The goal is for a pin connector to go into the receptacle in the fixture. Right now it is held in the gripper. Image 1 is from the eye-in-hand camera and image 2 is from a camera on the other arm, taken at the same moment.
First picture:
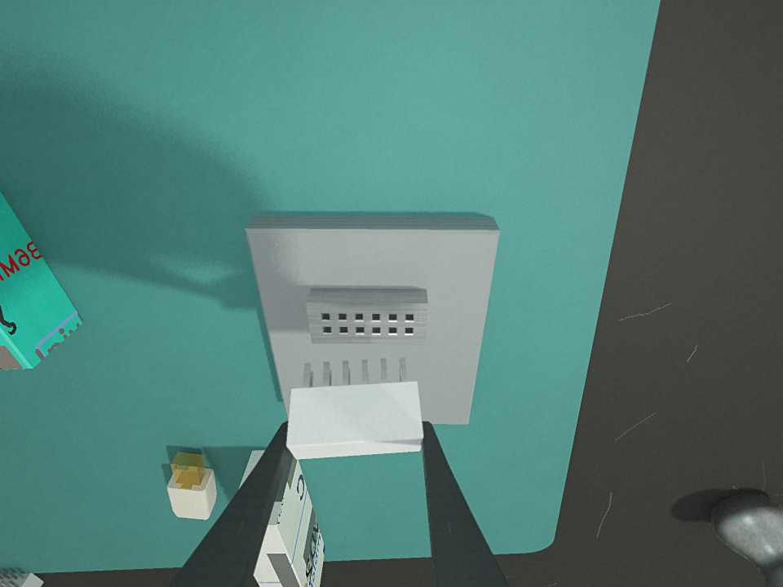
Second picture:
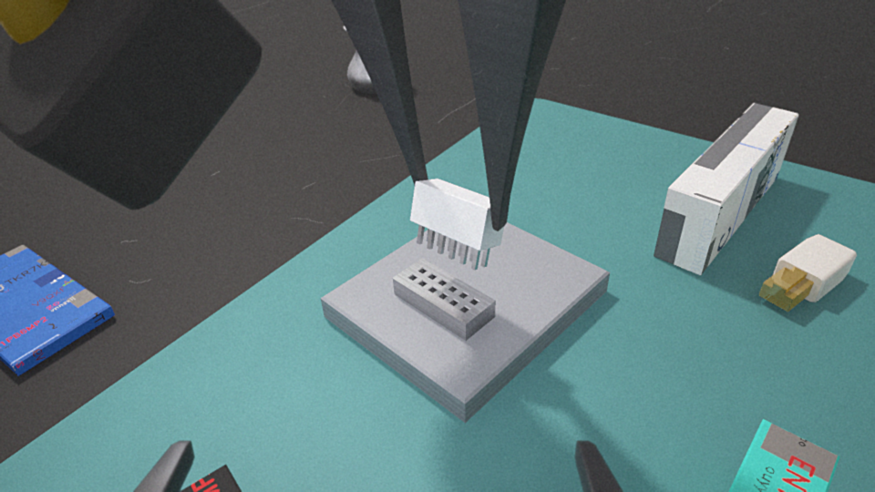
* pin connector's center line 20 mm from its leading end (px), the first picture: (356, 439)
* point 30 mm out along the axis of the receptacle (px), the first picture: (359, 400)
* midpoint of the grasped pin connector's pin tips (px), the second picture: (450, 254)
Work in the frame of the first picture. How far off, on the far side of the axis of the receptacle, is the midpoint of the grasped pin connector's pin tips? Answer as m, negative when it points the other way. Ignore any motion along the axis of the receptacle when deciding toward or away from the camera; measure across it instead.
0.0025
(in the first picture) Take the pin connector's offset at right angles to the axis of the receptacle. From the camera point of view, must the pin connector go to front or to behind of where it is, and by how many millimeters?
To front, 2.5 mm
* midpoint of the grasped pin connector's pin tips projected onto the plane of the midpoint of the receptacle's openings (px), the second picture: (451, 288)
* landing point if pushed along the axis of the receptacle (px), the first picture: (360, 329)
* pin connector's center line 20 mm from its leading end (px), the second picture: (459, 198)
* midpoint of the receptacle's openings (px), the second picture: (442, 288)
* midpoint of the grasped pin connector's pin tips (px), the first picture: (355, 365)
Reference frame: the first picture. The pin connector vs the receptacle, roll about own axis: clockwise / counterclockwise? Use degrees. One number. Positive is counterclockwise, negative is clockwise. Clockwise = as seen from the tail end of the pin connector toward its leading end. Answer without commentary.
0
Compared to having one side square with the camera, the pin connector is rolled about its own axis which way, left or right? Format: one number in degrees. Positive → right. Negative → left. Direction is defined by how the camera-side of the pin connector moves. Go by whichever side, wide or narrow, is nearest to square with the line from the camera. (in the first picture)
-3
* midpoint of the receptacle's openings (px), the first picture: (367, 324)
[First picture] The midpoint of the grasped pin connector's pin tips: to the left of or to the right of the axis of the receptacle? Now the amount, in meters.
left, 0.0020 m
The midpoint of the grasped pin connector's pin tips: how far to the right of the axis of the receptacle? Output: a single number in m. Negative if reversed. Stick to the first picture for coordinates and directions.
-0.0020
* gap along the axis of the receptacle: 0.0156 m
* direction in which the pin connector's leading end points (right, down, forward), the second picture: [-0.15, 0.94, 0.32]
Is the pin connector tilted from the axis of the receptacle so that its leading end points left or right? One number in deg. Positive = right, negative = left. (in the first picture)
-7
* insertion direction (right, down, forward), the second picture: [0.03, 0.80, 0.60]
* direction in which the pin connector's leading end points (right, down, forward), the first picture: [-0.07, -0.80, 0.59]
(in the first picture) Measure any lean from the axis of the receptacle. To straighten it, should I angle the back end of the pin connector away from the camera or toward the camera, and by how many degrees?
Toward the camera, 19 degrees
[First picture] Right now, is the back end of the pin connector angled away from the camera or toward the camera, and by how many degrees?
Away from the camera, 19 degrees
